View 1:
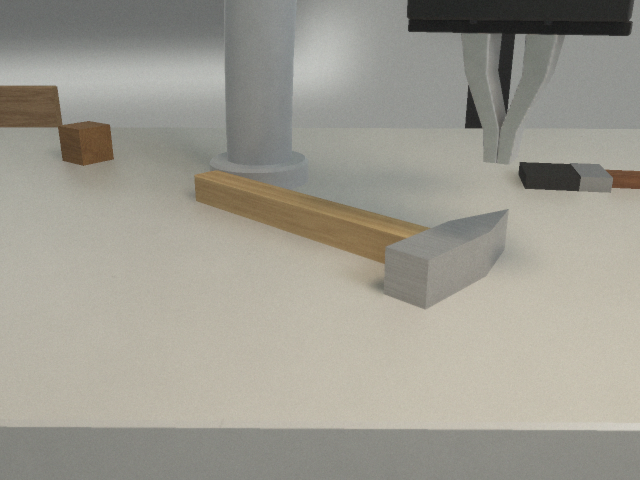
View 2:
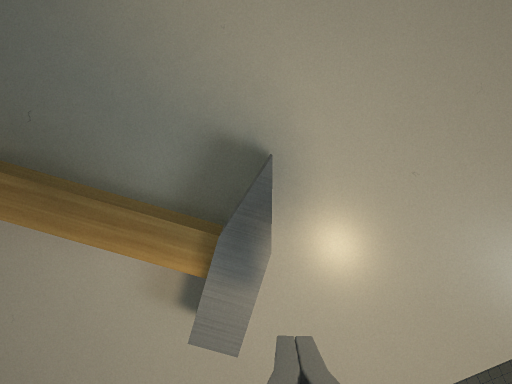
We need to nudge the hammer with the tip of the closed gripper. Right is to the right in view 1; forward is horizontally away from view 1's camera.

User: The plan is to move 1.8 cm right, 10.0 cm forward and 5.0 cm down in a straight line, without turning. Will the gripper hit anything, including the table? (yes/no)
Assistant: no
